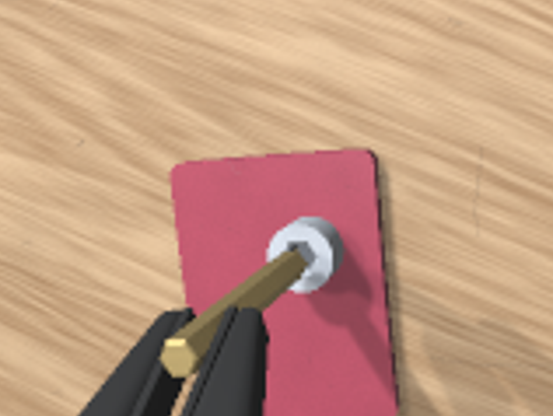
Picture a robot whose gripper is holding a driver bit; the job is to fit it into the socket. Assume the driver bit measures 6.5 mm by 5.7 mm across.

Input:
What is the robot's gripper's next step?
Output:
It's lined up and straight, so push it straight in.

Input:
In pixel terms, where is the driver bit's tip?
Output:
[293, 264]

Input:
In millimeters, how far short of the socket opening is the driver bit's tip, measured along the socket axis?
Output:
4.6 mm

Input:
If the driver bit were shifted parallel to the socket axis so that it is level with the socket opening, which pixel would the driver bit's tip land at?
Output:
[299, 258]
